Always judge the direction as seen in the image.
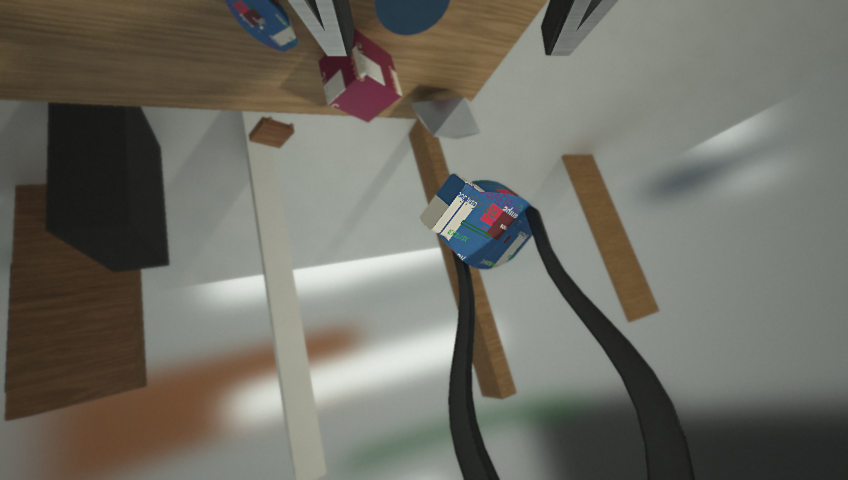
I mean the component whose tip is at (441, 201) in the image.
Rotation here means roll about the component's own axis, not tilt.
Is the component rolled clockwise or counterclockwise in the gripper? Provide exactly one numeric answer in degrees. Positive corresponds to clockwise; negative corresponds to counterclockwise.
-32
